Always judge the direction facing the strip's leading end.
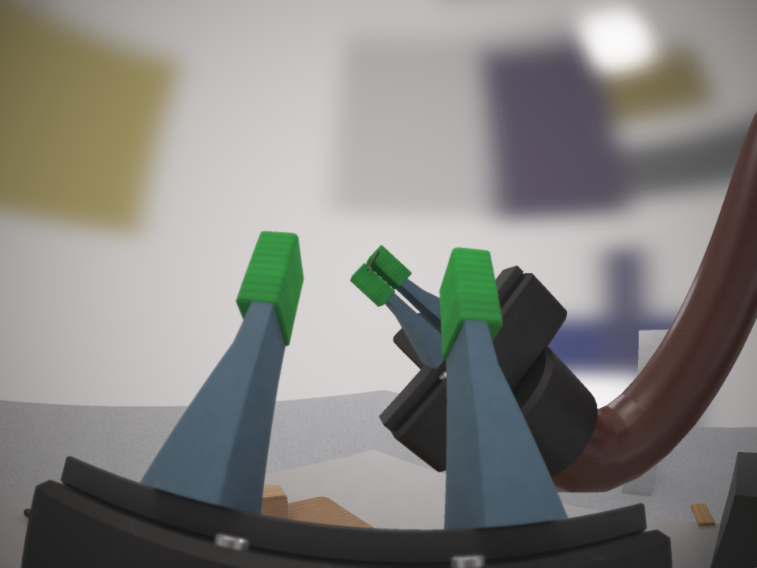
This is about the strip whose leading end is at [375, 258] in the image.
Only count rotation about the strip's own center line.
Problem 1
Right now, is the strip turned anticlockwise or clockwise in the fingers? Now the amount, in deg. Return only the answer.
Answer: 13° anticlockwise
